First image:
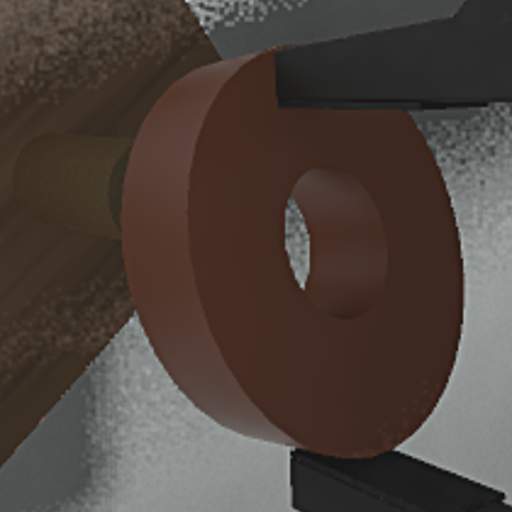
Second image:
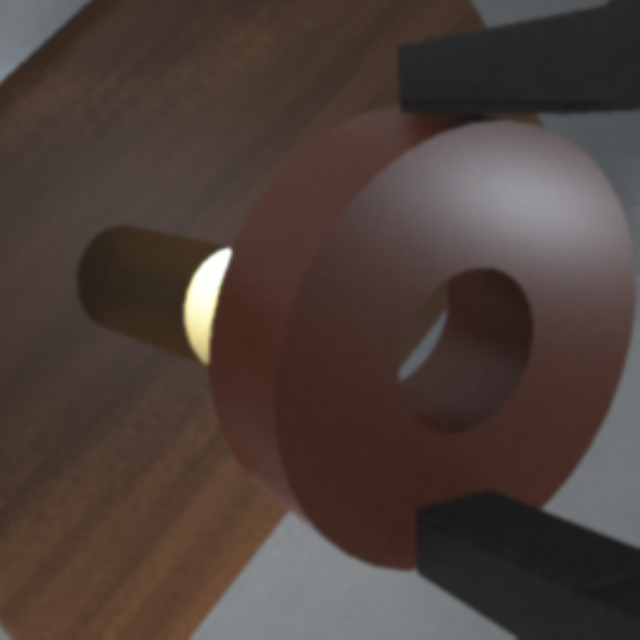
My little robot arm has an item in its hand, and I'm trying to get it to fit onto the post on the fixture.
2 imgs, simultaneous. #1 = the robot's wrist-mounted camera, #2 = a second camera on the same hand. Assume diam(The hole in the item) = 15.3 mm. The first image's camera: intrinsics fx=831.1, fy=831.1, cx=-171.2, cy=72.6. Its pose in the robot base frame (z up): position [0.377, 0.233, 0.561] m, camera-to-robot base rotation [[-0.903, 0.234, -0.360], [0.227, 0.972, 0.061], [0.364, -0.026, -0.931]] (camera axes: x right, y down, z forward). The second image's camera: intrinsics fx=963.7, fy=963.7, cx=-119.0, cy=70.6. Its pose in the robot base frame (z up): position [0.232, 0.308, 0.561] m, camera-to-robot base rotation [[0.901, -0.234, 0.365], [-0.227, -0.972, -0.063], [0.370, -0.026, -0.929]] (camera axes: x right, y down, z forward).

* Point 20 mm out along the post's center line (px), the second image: (387, 354)
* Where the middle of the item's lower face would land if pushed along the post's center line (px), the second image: (246, 279)
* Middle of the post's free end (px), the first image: (150, 192)
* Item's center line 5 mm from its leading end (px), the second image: (431, 334)
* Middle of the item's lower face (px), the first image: (262, 242)
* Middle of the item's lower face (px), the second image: (386, 313)
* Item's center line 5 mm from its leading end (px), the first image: (303, 241)

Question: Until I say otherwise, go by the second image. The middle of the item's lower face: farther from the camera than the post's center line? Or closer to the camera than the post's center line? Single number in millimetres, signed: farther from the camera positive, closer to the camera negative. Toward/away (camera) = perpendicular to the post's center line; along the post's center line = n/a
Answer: 0.5

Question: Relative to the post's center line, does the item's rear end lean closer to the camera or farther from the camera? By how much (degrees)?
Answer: Closer, 0.3 degrees
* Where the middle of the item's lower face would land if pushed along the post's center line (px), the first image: (141, 219)
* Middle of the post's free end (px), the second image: (236, 310)
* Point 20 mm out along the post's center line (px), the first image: (281, 211)

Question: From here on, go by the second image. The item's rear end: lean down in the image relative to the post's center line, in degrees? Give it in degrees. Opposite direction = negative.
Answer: 10.2

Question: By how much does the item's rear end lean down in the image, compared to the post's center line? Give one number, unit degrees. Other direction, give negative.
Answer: 10.2

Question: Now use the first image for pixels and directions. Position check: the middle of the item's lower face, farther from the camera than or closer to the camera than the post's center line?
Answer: Closer

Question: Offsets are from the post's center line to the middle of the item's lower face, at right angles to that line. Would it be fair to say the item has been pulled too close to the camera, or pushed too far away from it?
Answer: pulled
